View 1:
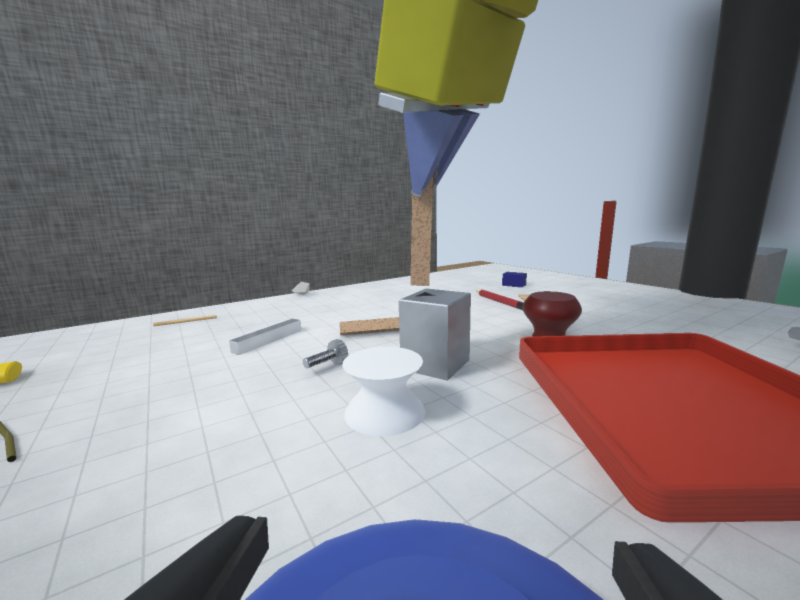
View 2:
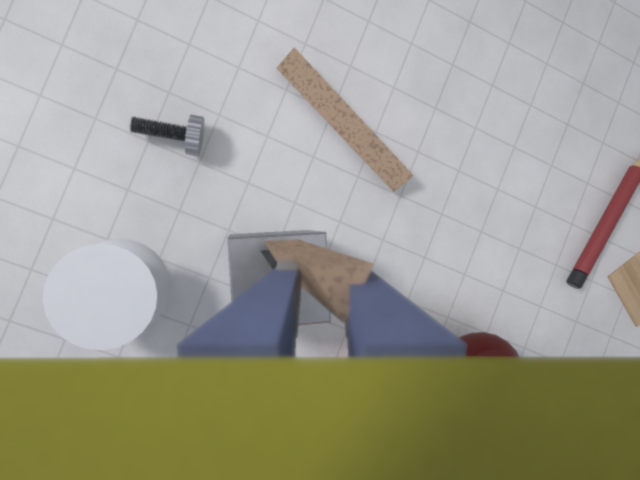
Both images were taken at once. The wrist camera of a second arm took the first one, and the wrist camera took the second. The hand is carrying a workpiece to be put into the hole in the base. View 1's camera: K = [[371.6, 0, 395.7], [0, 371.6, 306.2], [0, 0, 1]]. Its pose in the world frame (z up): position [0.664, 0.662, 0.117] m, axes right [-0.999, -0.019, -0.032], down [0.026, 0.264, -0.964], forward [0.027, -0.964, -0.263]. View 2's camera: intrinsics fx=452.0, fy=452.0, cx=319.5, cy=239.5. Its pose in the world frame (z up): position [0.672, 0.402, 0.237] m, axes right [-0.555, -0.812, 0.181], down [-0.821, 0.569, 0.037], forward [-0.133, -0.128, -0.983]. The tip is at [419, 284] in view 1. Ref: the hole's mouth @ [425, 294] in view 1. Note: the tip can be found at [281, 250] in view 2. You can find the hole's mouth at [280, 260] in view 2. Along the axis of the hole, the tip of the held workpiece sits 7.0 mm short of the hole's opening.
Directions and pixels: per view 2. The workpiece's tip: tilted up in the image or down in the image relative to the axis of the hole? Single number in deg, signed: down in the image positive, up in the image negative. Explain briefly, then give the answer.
Tip at [281, 250]
50 mm back along its center line: [306, 264]
If it were straight, that would be at [298, 260]
The difference has a component of 3.9 px down in the image
At about 3.53 px/mm, that's 3.9 / 3.53 = 1.1 mm
Its rear end leans asin(1.1 / 50) = 1° that way, so its tip points up in the image
So: -1
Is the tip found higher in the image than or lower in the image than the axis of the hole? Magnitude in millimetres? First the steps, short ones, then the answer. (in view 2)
Tip at [281, 250], hole at [280, 260]
Gap along the axis ≈ 7.0 mm
Pushed straight in, it lands at [279, 249]
Its miss has a component of 11.3 px up in the image
Scale that way ≈ 2.46 px/mm
Offset = 11.3 / 2.46 = 4.6 mm
So: 4.6 mm higher
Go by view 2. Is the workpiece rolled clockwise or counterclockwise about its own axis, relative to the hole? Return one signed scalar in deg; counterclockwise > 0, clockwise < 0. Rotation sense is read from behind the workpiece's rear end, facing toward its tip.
-1
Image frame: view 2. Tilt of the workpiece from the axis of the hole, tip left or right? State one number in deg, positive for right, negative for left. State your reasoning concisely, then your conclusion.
Tip at [281, 250]
50 mm back along its center line: [306, 264]
If it were straight, that would be at [298, 260]
The difference has a component of 7.7 px right
At about 3.5 px/mm, that's 7.7 / 3.5 = 2.2 mm
Its rear end leans asin(2.2 / 50) = 3° that way, so its tip points left
So: -3
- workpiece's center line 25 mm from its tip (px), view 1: [420, 250]
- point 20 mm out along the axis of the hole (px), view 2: [285, 265]
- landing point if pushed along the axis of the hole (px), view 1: [419, 294]
